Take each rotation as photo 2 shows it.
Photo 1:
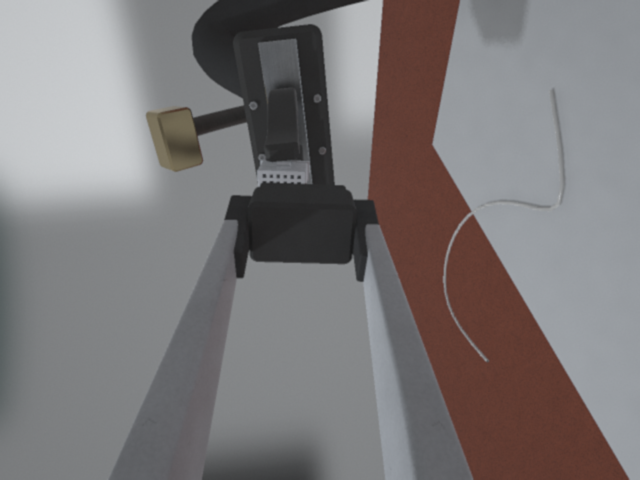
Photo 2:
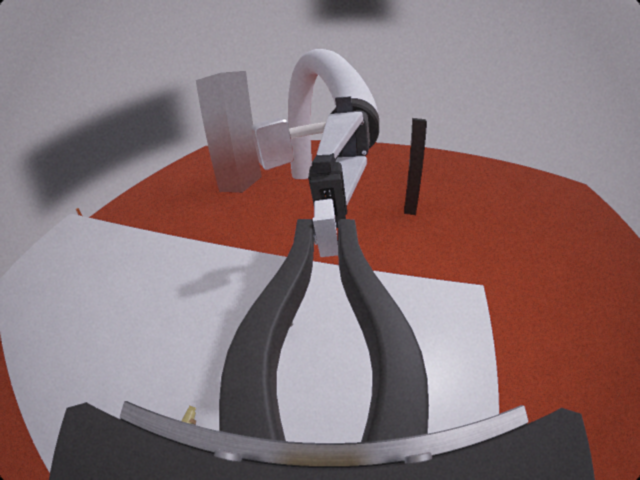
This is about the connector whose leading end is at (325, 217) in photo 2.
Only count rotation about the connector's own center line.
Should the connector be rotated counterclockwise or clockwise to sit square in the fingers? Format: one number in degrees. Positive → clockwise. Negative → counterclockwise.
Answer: 7

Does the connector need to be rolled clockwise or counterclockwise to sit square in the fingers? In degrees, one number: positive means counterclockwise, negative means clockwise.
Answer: -7

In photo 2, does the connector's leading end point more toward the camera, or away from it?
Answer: away
